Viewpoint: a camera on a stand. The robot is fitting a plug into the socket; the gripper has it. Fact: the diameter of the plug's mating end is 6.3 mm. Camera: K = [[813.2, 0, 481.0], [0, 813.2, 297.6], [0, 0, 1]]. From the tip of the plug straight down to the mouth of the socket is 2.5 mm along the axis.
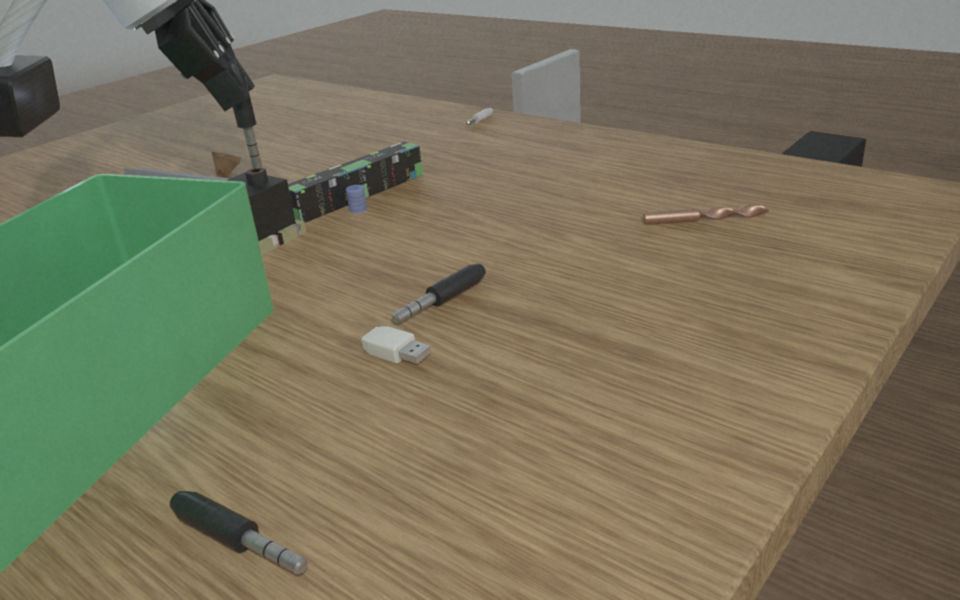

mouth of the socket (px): (255, 170)
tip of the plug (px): (257, 167)
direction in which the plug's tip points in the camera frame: [0.09, 0.84, 0.53]
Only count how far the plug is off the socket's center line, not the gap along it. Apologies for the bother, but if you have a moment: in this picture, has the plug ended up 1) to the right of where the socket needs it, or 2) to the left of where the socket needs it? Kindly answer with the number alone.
1
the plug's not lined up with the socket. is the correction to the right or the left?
to the left
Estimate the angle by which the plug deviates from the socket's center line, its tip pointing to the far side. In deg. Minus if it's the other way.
2.4
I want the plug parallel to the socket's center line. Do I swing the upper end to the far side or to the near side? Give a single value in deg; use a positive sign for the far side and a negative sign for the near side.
2.4
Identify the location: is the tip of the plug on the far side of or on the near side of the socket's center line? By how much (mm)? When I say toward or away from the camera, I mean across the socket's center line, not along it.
near side, 2.3 mm
